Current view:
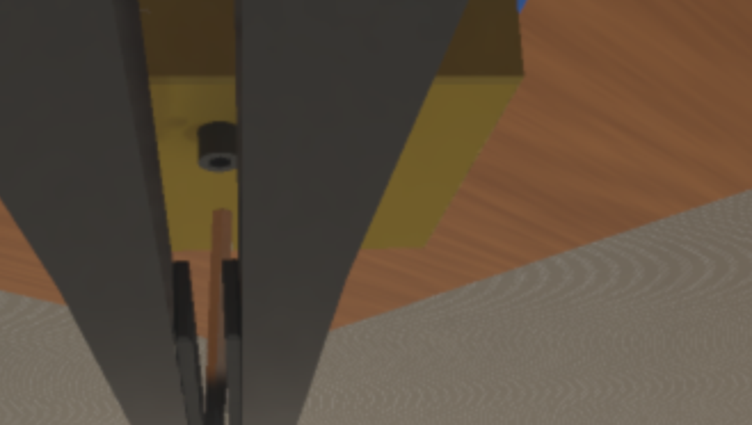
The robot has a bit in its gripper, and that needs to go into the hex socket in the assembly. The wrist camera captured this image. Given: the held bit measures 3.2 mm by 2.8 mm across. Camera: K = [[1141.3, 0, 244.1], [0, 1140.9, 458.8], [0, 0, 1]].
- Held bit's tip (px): (222, 212)
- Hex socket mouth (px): (219, 162)
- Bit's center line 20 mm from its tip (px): (217, 348)
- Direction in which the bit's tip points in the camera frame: [0.03, -0.97, 0.25]
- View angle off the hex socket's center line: 64.3°
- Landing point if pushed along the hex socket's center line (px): (220, 148)
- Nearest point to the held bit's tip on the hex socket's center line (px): (222, 225)
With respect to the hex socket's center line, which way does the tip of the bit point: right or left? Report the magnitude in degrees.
3.9° right
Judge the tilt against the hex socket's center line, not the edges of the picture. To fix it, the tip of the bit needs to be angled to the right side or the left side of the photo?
It needs to be angled to the left side.
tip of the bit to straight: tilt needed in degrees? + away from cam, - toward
-3.2°
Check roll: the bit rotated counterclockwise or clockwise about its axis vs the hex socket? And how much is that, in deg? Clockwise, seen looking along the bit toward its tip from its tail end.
Can't tell exactly from this view: somewhere between 23.0° clockwise and 24.0° counterclockwise. I'd look again from closer, or from another side.
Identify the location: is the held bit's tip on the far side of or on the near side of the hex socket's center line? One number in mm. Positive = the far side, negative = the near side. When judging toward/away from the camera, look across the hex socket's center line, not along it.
-4.5
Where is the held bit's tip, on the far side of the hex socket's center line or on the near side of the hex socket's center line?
Near side
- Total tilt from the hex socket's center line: 5.1°
